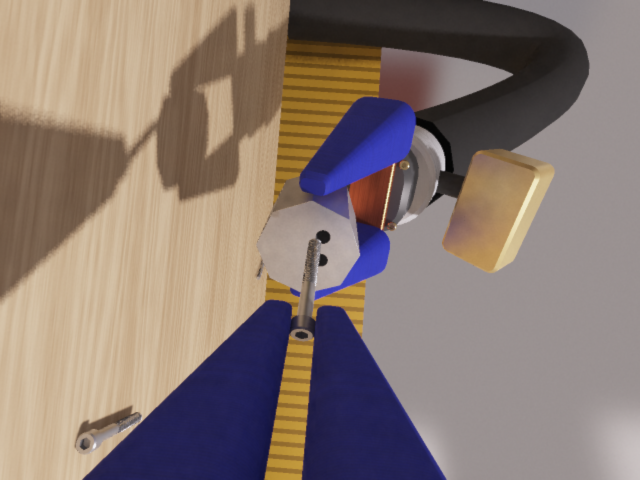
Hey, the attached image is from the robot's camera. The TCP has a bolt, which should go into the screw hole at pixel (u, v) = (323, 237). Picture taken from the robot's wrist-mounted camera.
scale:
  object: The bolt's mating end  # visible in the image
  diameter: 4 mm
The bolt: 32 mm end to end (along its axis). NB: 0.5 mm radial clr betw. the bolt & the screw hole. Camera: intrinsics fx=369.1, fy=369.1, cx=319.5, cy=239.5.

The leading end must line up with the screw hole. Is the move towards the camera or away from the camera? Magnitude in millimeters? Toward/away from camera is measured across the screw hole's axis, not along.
Away, 2.6 mm

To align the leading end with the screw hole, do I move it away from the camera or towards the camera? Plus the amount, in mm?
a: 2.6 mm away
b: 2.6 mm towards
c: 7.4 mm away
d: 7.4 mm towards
a

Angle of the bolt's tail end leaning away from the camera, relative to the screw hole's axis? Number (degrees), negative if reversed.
18.3

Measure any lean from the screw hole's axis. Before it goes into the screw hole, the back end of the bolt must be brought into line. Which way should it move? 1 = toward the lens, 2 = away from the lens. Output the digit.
1

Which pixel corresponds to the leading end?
(314, 242)

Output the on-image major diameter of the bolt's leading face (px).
13 px

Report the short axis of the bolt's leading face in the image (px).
9 px

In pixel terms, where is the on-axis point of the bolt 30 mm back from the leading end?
(302, 327)

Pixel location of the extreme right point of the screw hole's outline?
(330, 237)

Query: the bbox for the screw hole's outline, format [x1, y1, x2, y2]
[315, 230, 330, 243]

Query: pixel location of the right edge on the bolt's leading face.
(321, 243)

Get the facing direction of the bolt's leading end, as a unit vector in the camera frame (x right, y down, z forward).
[0.09, -0.69, 0.72]

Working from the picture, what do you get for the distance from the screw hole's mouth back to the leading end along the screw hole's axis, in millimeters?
10.4 mm

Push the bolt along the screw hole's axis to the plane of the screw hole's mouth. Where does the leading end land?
(316, 229)

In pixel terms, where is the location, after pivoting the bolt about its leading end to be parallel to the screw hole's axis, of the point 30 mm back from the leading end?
(307, 299)
